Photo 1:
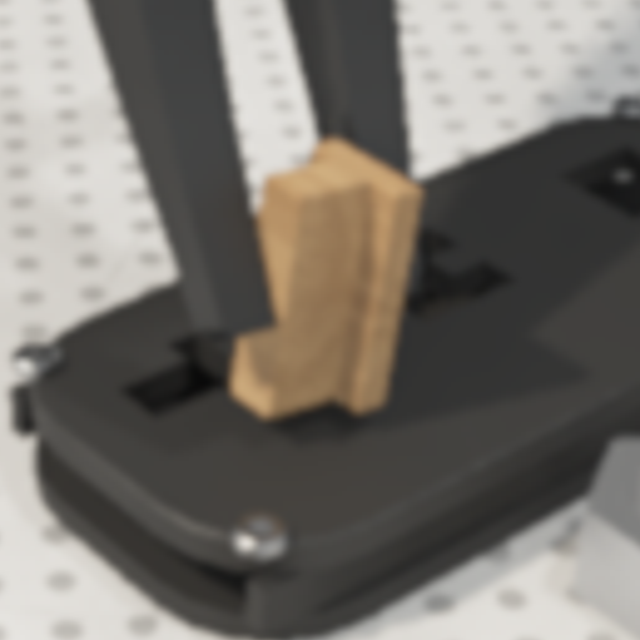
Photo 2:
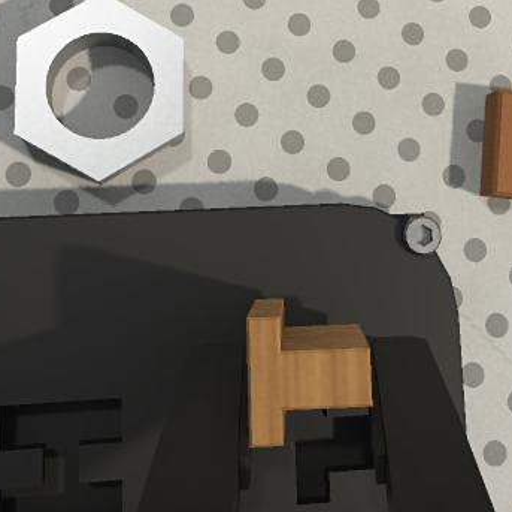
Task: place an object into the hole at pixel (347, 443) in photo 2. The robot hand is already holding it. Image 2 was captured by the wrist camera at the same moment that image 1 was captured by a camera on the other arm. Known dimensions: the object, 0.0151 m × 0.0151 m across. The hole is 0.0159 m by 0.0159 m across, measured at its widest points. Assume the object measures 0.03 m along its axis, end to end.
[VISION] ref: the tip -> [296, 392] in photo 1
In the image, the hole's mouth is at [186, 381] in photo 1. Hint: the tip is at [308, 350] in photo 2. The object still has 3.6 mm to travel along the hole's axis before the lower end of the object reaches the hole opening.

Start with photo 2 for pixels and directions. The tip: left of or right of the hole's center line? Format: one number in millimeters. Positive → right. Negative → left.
-6.5
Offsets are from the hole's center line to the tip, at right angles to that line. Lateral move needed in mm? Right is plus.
6.5 mm
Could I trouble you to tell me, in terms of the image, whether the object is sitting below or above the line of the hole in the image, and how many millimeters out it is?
Above, 13.8 mm
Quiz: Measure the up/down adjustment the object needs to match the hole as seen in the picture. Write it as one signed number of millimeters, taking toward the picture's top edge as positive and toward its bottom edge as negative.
-13.8 mm
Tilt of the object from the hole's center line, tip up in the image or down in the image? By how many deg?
Up, 1°
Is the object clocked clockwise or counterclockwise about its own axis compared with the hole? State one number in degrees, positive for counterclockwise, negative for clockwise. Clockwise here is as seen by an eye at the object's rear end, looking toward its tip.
0
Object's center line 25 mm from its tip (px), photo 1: [325, 209]
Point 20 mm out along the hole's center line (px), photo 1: [188, 246]
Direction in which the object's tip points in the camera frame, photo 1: [-0.13, 0.85, 0.51]
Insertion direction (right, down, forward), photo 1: [-0.03, 0.80, 0.60]
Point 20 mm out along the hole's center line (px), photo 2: [375, 470]
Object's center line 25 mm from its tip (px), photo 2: [309, 374]
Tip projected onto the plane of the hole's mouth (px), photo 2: [304, 347]
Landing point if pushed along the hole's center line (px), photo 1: [294, 416]
